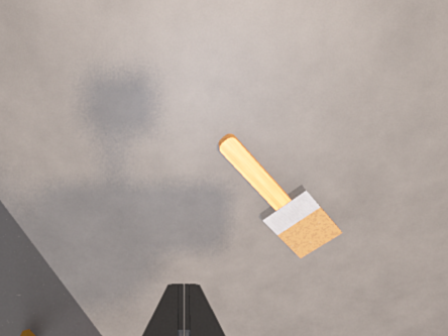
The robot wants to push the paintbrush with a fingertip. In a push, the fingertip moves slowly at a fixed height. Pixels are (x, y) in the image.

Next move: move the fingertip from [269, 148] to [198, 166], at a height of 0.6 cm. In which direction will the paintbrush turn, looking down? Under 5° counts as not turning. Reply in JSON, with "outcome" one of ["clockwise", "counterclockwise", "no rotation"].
{"outcome": "counterclockwise"}
